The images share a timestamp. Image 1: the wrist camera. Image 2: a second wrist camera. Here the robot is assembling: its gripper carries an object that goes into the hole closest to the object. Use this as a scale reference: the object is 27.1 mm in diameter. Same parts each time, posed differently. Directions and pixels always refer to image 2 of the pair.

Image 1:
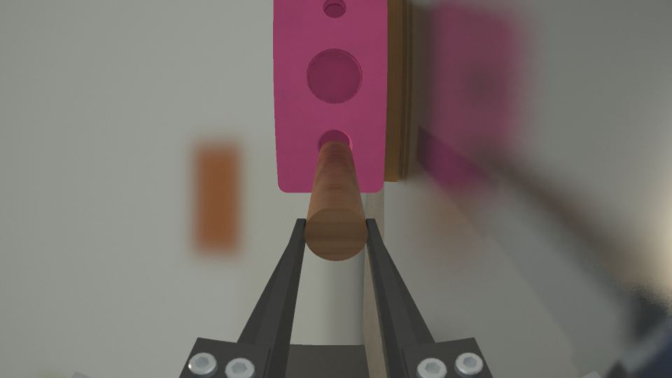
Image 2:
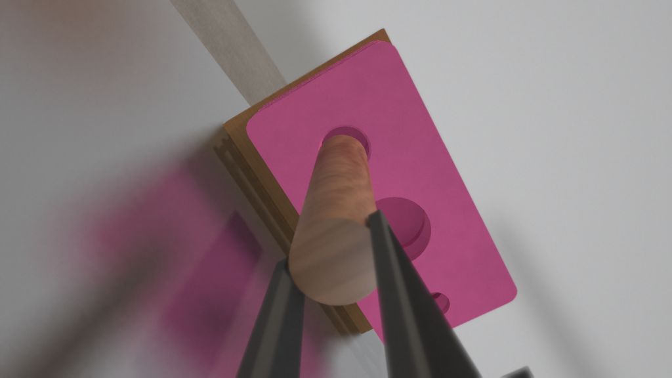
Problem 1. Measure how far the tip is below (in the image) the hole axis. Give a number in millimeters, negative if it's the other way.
-2
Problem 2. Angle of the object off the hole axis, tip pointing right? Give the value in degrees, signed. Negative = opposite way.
1
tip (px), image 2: (342, 159)
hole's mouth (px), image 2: (344, 150)

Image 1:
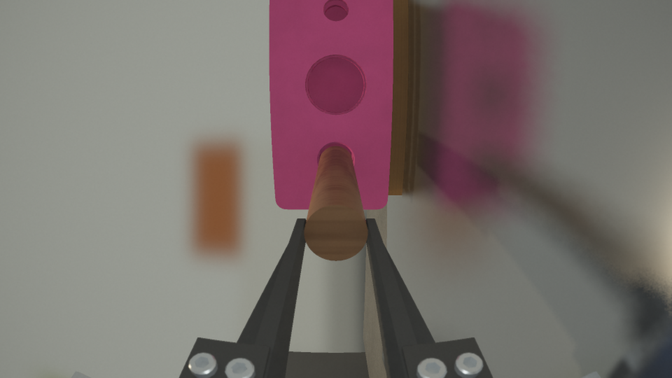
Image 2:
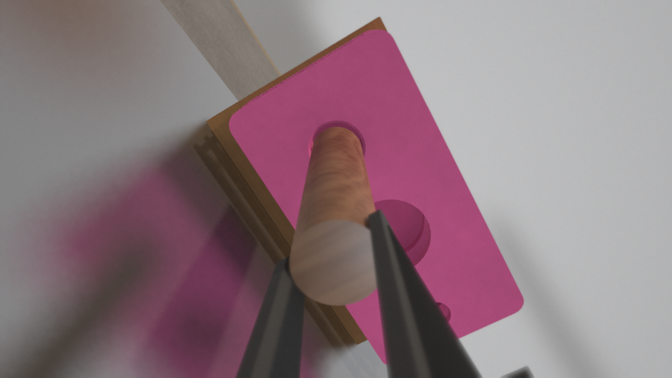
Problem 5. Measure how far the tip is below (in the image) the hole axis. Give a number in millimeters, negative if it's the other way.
0
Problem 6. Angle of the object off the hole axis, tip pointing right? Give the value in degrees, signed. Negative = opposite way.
0
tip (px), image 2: (336, 151)
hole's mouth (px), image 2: (336, 149)

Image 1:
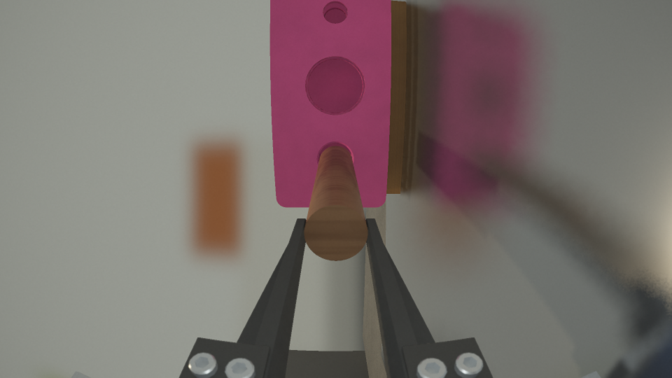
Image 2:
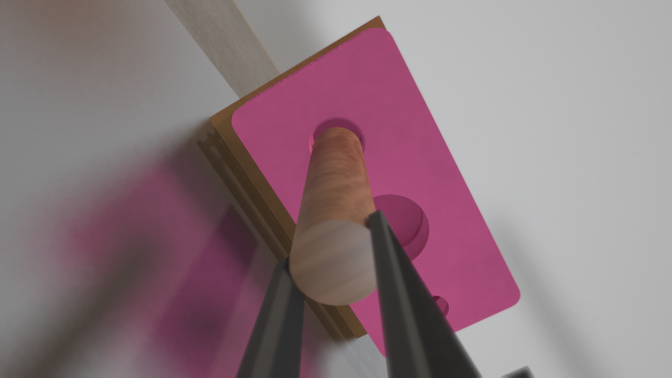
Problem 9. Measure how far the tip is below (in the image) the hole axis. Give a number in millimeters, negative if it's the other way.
1
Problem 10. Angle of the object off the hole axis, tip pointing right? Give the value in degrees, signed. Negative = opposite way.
0
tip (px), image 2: (337, 151)
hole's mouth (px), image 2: (337, 144)

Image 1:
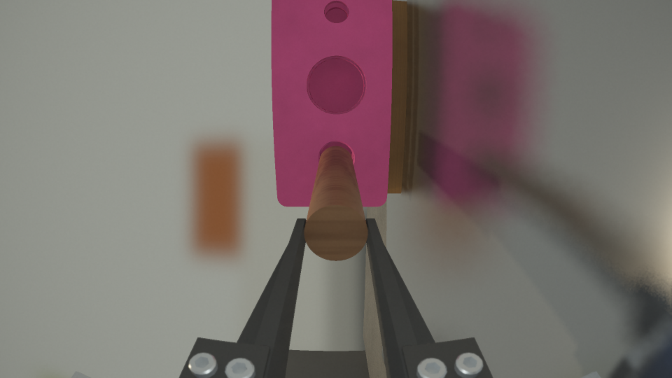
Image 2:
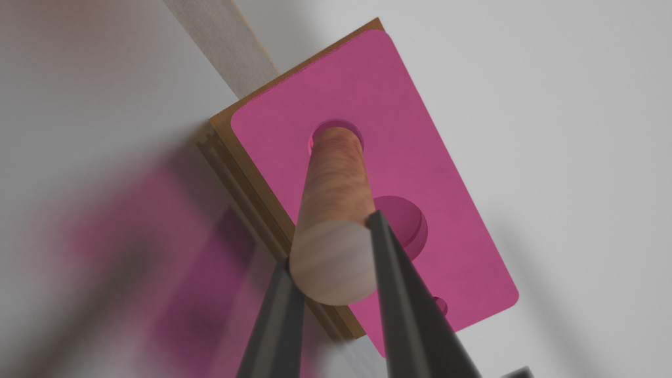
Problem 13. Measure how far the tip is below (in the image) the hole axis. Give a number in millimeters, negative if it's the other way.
0
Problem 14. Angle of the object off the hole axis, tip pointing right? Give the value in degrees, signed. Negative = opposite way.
0
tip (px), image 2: (336, 151)
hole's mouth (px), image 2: (336, 146)
